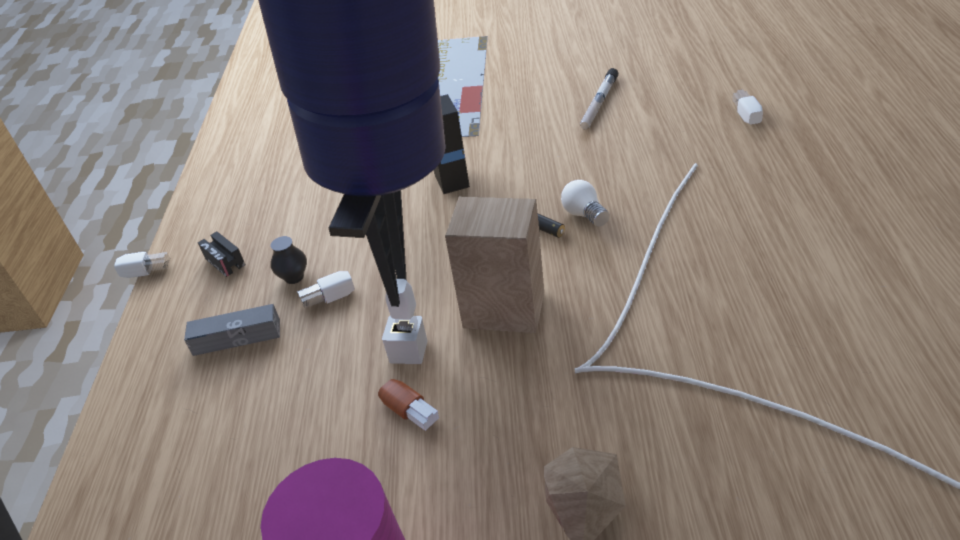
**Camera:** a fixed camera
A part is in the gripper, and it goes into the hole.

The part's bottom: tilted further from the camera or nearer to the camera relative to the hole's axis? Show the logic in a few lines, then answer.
If it were straight, the part would be seen about 45° from end-on
It's seen about 42° from end-on
Its top leans 45 - 42 = 3° nearer to the camera, so its bottom points further from the camera
So: further
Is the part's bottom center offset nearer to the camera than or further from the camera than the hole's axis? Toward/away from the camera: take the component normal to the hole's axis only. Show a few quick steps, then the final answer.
Bottom at (408, 326), hole at (402, 327)
Gap along the axis ≈ 2.4 mm
Pushed straight in, it lands at (408, 329)
Its miss has a component of 3.0 px nearer to the camera
Scale that way ≈ 1.14 px/mm
Offset = 3.0 / 1.14 = 2.6 mm
So: nearer
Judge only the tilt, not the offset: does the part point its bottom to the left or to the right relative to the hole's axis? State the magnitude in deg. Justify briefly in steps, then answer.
Bottom at (408, 326)
20 mm back along its center line: (402, 305)
If it were straight, that would be at (402, 303)
The difference has a component of 0.5 px to the left
At about 1.68 px/mm, that's 0.5 / 1.68 = 0.3 mm
Its top leans asin(0.3 / 20) = 1° that way, so its bottom points to the right
So: right, 1 degree
